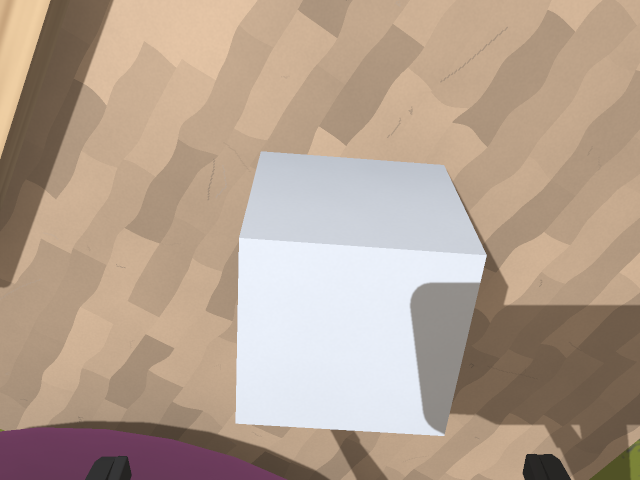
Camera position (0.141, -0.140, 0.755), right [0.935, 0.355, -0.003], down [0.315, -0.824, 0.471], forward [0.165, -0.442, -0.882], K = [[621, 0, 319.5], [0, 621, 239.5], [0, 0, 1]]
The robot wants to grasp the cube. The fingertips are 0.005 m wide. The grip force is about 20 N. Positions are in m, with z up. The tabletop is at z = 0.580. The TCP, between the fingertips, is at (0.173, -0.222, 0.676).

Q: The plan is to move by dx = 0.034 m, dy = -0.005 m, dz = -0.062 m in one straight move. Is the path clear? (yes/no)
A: no

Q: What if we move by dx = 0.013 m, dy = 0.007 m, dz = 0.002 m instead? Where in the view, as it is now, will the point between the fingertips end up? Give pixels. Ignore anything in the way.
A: (410, 466)
